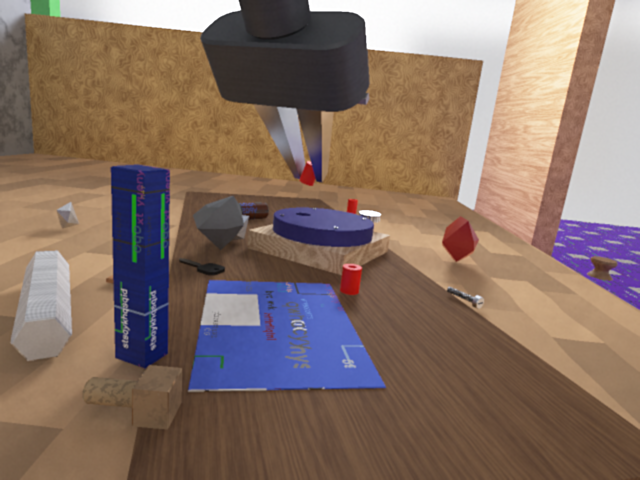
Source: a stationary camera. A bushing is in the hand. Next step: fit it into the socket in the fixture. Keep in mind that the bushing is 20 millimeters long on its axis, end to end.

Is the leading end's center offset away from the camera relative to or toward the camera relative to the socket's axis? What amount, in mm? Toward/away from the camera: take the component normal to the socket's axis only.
Hard to tell from this view: somewhere between 5.0 mm toward and 16.0 mm away. I'd look again from closer, or from another side.
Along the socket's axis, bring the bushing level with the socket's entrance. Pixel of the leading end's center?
[303, 214]
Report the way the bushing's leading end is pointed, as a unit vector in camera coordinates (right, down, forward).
[-0.37, 0.87, 0.33]
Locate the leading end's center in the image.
[306, 183]
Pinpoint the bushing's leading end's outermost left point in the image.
[299, 180]
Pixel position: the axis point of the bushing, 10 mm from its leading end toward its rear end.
[309, 173]
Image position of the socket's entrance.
[303, 214]
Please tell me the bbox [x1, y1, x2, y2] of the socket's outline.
[295, 212, 310, 216]
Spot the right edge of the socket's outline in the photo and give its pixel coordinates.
[310, 215]
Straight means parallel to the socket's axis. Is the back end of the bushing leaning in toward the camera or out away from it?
toward
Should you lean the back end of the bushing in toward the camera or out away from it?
away
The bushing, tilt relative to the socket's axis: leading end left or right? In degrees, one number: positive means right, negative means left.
-16
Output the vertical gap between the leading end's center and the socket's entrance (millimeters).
32.0 mm
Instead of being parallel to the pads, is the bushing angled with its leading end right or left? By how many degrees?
left, 16°
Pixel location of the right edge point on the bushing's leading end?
[313, 185]
